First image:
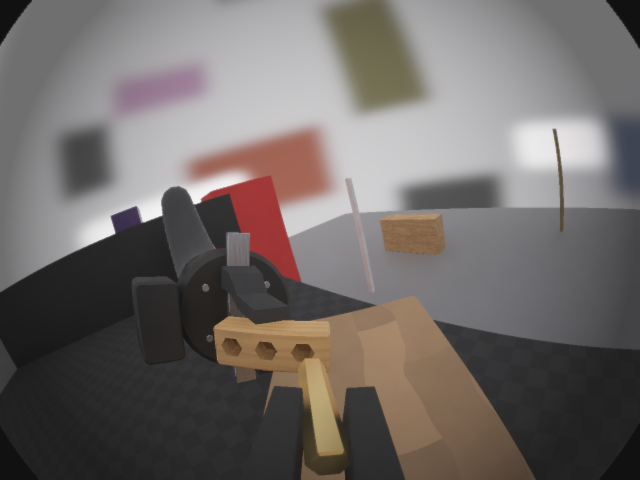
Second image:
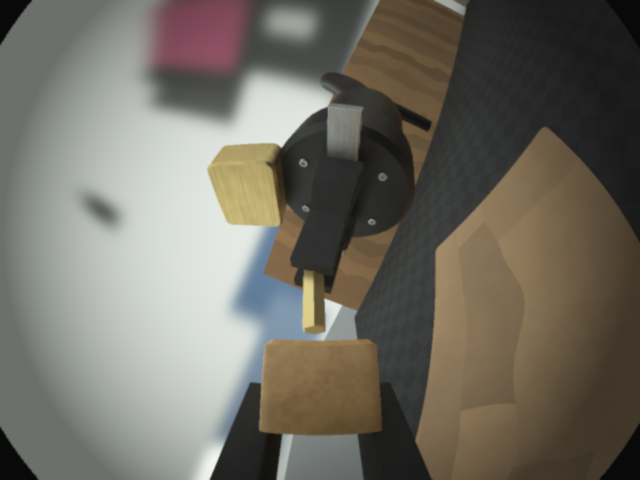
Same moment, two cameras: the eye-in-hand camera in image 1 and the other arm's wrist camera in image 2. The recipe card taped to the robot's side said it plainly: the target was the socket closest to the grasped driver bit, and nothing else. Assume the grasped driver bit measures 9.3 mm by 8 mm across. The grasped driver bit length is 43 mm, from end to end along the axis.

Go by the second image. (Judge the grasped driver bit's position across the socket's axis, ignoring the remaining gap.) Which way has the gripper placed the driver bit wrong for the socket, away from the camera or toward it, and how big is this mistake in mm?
Away from the camera, 4.2 mm.

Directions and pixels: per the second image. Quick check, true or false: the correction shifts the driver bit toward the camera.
True

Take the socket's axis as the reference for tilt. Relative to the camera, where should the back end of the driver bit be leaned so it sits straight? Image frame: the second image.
Toward the camera

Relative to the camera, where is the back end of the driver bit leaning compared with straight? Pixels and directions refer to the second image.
Away from the camera

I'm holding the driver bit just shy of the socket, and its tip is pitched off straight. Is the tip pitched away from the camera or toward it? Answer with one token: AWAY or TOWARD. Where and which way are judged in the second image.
TOWARD

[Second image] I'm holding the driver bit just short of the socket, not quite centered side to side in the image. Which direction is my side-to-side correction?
Rightward.
